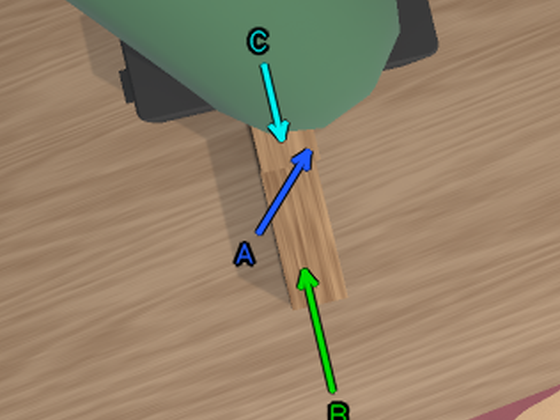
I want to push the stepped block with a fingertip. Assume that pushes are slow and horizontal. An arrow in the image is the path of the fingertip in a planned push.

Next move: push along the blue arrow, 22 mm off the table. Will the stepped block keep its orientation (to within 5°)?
Yes.
